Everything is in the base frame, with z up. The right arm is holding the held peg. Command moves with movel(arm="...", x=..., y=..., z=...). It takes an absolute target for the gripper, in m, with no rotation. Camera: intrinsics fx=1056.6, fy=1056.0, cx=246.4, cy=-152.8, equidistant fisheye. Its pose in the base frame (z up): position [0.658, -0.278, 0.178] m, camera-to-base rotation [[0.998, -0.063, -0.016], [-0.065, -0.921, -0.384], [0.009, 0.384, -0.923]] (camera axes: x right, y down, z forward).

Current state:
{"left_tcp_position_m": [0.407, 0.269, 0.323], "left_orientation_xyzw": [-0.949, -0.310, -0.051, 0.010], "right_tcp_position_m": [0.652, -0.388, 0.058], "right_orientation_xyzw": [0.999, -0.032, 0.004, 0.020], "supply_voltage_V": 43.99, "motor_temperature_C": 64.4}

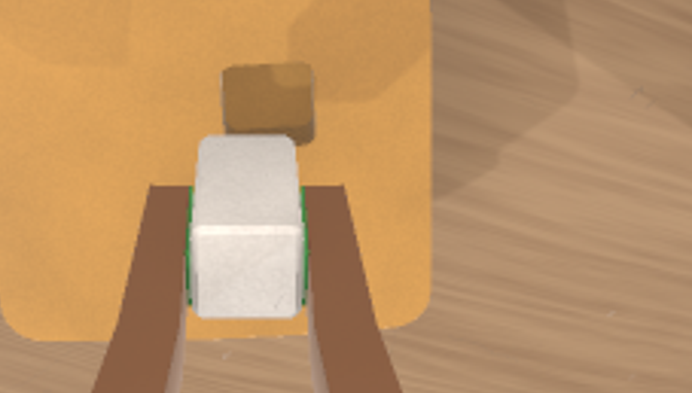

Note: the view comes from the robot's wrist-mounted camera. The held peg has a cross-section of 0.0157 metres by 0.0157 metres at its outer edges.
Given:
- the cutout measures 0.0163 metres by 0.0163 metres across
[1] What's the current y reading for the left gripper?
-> 0.269
